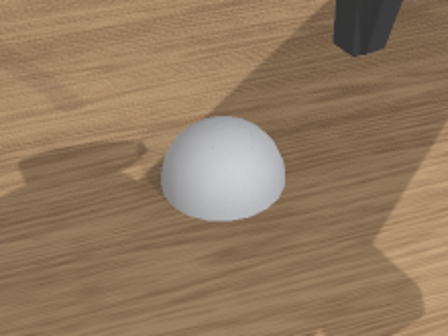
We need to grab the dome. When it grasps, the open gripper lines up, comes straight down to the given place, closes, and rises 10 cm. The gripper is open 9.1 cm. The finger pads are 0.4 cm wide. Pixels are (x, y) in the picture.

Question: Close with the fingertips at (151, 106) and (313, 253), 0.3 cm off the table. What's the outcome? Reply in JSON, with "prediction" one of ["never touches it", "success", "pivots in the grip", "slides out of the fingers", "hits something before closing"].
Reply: {"prediction": "success"}
